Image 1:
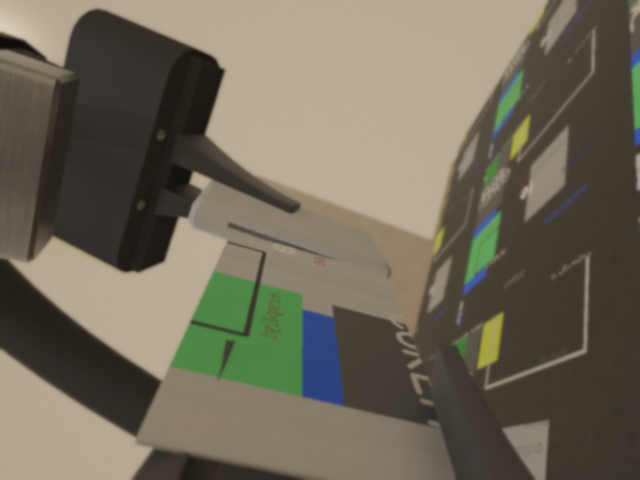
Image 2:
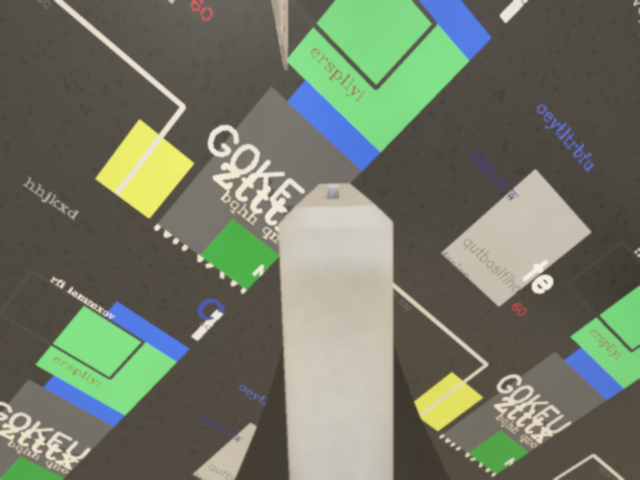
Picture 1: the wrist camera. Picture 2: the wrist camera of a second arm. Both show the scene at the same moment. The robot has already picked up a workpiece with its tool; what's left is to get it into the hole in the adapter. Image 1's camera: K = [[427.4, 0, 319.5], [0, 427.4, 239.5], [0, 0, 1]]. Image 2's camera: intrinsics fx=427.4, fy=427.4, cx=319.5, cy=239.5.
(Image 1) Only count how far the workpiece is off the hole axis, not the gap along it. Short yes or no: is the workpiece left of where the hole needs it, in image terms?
No

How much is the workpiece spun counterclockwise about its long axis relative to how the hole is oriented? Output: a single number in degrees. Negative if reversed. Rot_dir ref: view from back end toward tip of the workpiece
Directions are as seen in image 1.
5

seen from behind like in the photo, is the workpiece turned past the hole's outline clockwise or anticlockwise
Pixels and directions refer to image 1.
anticlockwise

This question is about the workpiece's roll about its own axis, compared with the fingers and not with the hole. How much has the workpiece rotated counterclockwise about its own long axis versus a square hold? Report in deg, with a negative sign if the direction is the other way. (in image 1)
-18

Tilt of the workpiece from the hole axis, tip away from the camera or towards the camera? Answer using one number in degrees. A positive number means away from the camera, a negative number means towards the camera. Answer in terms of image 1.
-1

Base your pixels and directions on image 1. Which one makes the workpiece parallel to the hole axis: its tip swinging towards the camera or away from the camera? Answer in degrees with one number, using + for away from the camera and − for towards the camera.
1

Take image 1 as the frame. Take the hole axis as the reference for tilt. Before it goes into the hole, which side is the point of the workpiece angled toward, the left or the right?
It's angled toward the right.

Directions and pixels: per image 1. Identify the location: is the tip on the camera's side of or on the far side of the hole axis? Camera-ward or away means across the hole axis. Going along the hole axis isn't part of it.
camera's side

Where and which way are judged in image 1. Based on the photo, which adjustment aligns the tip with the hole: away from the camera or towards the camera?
away
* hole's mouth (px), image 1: (294, 247)
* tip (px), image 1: (310, 254)
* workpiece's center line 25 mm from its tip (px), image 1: (311, 288)
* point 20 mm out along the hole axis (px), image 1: (296, 267)
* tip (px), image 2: (281, 43)
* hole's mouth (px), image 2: (333, 189)
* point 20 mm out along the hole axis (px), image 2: (330, 86)
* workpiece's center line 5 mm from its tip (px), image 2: (281, 15)
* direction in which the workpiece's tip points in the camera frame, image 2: [-0.02, 0.98, 0.20]
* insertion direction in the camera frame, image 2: [0.03, 0.99, 0.16]
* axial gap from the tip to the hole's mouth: 28.4 mm
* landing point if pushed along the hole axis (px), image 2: (287, 190)
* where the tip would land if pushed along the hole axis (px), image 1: (305, 228)
